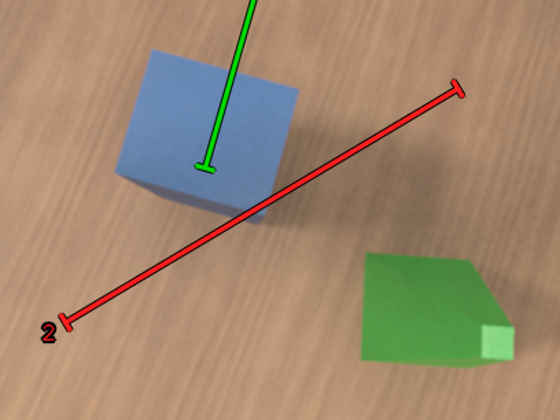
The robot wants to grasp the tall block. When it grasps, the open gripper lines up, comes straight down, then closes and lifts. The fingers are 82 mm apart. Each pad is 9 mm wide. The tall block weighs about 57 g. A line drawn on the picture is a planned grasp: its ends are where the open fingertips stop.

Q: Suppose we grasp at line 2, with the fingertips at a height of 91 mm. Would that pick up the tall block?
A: No
